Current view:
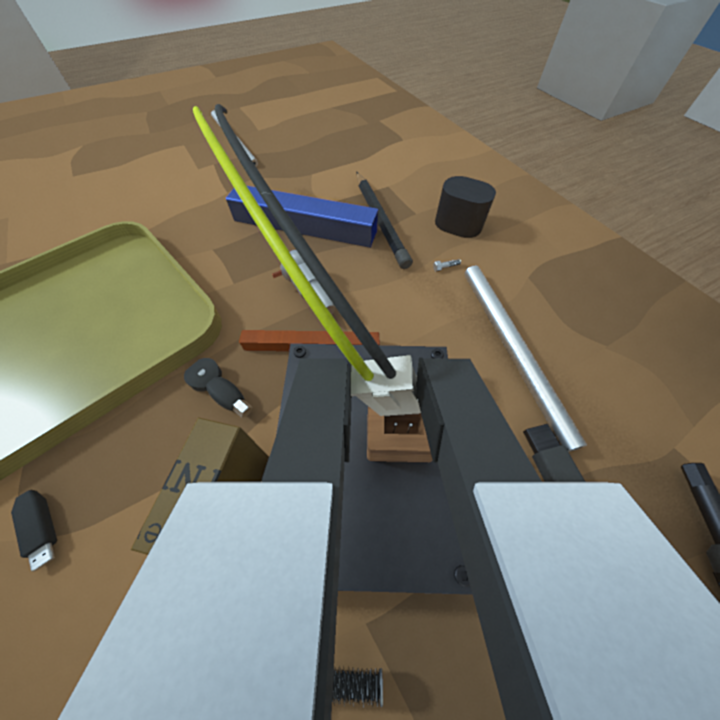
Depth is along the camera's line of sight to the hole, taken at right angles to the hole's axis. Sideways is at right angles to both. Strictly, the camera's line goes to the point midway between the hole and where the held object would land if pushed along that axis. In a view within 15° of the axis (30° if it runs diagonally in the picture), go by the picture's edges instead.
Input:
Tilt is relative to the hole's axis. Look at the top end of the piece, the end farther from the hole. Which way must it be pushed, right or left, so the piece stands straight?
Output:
Right

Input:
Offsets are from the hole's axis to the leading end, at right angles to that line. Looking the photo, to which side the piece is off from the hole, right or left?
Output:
Left

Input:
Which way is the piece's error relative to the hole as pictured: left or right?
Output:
Left

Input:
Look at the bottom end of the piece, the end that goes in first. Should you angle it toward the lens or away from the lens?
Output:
toward
